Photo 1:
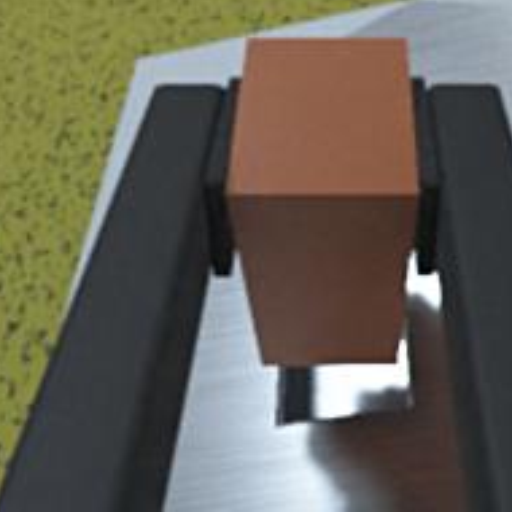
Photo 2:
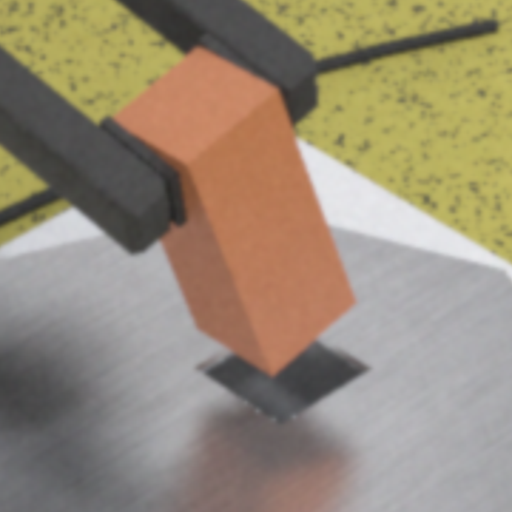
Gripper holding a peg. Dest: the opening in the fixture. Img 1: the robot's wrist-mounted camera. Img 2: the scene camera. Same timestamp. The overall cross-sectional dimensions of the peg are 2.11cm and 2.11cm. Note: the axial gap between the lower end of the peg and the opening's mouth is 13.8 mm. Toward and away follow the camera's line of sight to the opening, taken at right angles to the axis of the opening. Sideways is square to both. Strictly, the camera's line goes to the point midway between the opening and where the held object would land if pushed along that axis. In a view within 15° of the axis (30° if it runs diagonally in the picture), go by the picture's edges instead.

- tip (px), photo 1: (331, 292)
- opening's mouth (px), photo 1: (341, 339)
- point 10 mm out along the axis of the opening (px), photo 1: (325, 311)
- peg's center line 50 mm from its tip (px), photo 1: (325, 118)
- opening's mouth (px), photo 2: (282, 368)
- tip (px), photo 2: (276, 316)
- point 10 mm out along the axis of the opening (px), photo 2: (282, 324)
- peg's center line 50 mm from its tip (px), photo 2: (196, 113)
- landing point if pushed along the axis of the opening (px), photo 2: (277, 376)
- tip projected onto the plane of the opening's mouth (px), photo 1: (353, 331)
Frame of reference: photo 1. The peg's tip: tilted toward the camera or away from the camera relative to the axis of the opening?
away
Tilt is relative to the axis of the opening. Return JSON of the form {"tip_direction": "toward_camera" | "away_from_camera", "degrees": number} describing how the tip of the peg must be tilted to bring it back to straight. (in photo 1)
{"tip_direction": "toward_camera", "degrees": 13}
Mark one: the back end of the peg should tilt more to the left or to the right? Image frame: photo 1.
left
